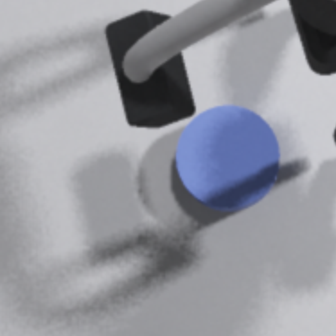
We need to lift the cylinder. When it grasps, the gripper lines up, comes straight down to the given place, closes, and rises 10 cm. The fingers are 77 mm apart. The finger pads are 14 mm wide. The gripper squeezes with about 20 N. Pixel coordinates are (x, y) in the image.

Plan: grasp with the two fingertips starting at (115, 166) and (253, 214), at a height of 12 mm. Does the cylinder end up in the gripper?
No
